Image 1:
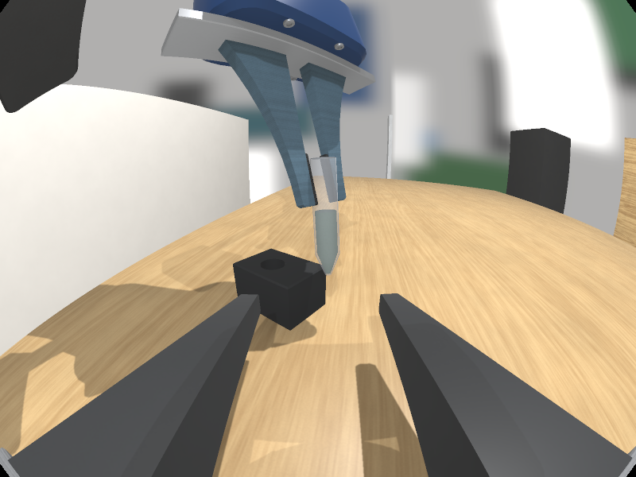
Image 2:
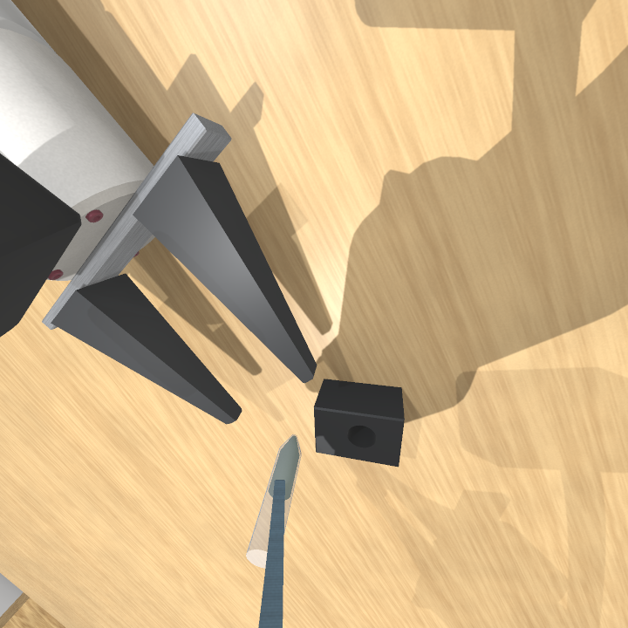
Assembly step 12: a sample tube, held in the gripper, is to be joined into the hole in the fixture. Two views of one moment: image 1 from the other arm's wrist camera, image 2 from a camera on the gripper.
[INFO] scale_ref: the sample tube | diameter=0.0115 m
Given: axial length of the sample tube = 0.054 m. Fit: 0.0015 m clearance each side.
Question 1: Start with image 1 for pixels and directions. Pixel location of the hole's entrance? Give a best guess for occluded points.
(272, 264)
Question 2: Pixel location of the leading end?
(328, 274)
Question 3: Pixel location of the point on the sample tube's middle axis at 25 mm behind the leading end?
(326, 223)
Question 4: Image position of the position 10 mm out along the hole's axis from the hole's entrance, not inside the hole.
(271, 247)
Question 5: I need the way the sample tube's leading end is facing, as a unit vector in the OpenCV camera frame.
[0.05, 0.97, 0.25]
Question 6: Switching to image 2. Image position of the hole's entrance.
(361, 436)
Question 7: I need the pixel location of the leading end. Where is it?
(294, 436)
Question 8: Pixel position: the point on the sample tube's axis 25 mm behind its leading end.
(282, 480)
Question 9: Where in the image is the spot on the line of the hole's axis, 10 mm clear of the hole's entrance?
(359, 452)
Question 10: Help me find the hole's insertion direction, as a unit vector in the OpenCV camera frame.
[0.24, -0.38, 0.89]
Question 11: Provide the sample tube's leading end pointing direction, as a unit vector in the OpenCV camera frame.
[0.15, -0.41, 0.90]
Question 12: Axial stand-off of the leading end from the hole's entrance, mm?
3.1 mm
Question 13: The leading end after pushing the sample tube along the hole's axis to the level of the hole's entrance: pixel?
(296, 431)
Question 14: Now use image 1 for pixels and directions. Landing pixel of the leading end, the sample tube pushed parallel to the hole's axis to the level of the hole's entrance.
(328, 279)
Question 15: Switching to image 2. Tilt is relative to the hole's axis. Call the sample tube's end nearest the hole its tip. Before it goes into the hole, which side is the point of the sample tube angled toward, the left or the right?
It's angled toward the left.
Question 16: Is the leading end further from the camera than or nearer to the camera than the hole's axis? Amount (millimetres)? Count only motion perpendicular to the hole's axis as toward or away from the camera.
10.6 mm further
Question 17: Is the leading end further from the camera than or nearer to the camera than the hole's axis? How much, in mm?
10.6 mm further
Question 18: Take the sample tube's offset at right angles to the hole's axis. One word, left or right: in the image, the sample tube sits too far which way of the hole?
left
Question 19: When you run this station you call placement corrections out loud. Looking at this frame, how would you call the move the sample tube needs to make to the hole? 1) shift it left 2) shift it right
2
